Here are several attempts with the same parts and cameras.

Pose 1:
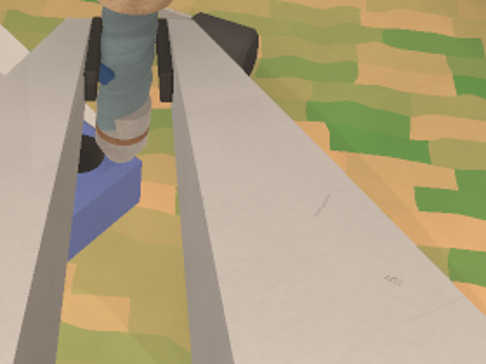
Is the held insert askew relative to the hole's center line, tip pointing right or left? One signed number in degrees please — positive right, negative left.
-2
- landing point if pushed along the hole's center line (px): x=120, y=153
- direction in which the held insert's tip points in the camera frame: [-0.06, 0.79, 0.61]

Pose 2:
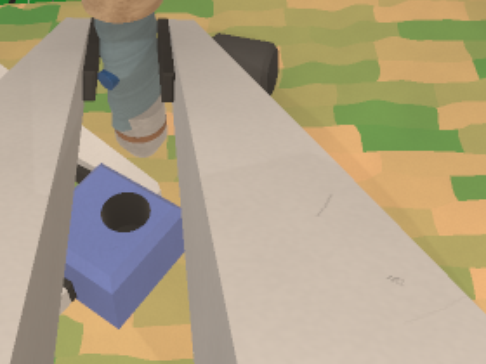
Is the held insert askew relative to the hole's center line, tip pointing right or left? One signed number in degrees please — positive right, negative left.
0
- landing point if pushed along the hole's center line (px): x=149, y=197
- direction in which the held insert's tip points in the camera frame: [0.10, 0.74, 0.66]

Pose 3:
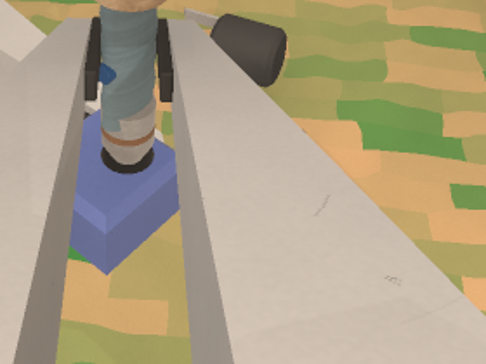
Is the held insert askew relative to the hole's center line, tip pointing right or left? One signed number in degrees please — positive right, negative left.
0
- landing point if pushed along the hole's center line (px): x=127, y=153
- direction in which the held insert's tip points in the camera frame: [-0.01, 0.81, 0.59]

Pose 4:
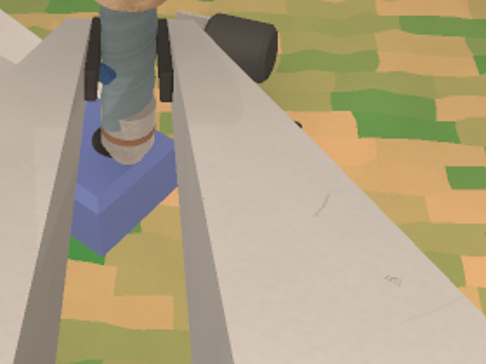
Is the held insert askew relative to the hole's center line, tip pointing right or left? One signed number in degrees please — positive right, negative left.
-3
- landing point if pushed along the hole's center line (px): x=127, y=156
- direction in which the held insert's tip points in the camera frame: [-0.01, 0.81, 0.59]

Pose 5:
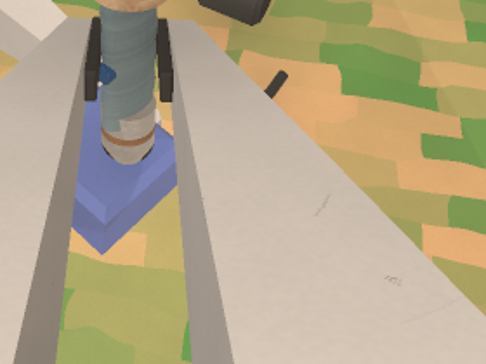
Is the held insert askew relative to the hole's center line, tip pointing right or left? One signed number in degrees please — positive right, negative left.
+4
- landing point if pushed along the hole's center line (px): x=127, y=155
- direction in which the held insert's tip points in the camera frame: [-0.01, 0.81, 0.59]

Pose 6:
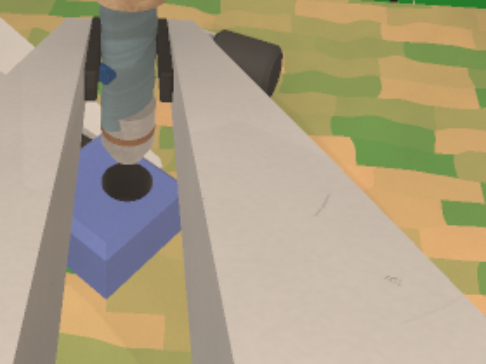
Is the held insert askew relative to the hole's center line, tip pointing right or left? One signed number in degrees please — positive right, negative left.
0
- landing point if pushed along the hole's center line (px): x=127, y=181
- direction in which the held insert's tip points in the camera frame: [-0.01, 0.81, 0.59]
